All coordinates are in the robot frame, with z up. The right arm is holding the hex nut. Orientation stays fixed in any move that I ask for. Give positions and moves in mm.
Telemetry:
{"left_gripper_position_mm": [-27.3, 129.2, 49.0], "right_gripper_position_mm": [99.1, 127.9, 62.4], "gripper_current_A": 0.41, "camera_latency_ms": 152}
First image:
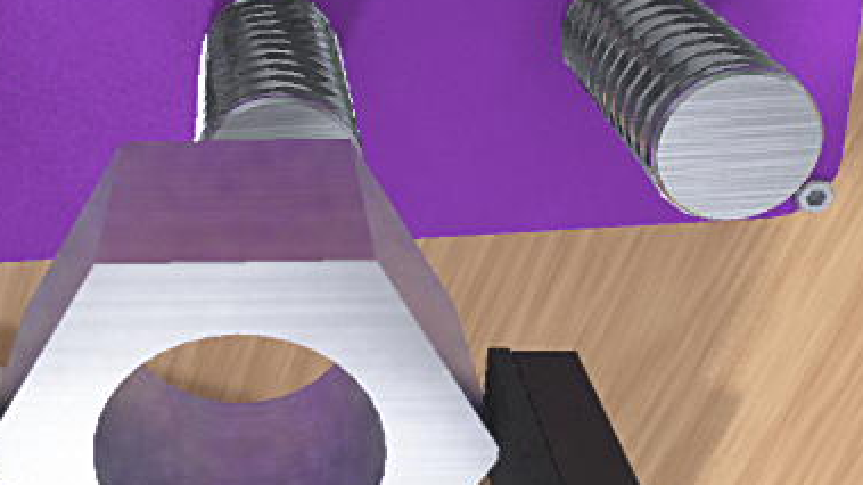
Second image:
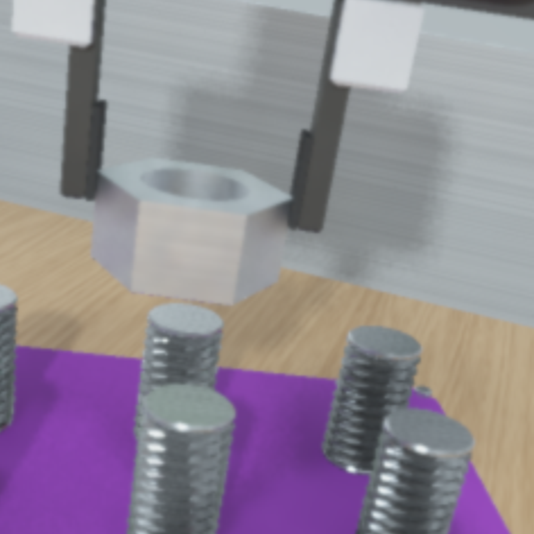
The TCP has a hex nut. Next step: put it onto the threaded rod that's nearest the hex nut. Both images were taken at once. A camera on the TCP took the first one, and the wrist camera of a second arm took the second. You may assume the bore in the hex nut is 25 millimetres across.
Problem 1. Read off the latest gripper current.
0.41 A
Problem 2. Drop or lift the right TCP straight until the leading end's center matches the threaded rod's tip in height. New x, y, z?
[99.1, 127.9, 29.3]
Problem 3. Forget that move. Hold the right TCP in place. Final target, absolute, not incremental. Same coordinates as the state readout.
[99.1, 127.9, 62.4]
